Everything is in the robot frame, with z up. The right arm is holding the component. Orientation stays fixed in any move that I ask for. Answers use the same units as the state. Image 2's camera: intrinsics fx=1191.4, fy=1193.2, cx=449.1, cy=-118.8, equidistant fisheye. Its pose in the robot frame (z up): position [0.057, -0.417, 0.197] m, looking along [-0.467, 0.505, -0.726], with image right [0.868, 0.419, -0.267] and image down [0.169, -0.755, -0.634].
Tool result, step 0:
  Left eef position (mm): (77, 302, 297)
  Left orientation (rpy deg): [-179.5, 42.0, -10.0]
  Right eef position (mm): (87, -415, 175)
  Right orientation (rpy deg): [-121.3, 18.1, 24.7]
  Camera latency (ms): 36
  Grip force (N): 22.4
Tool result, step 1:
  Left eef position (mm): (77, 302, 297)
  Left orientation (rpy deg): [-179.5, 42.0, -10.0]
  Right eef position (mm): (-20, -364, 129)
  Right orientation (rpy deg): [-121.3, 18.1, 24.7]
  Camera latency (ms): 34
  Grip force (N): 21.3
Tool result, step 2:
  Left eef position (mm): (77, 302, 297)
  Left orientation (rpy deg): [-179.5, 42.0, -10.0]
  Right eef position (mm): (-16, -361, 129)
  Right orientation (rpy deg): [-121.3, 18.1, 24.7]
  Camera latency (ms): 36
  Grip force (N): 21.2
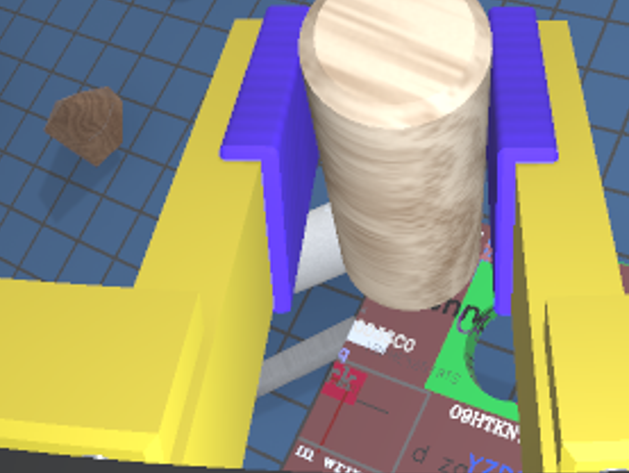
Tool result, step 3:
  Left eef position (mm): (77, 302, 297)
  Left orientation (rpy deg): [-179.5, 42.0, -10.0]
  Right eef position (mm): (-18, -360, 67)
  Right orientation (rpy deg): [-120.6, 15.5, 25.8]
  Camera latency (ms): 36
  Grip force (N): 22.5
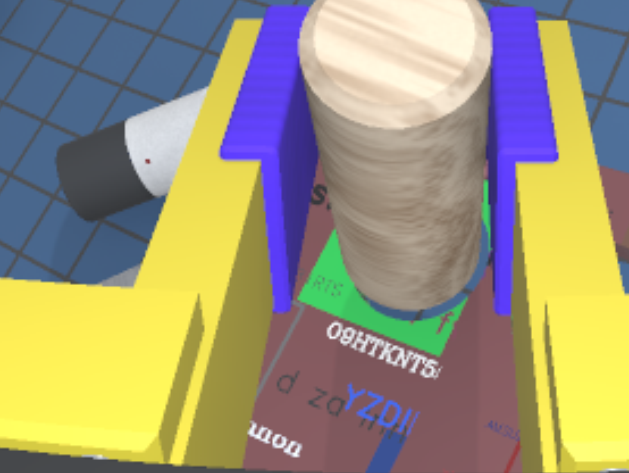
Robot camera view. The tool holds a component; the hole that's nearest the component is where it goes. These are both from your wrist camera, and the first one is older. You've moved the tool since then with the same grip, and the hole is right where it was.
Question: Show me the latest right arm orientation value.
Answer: [-120.6, 15.5, 25.8]
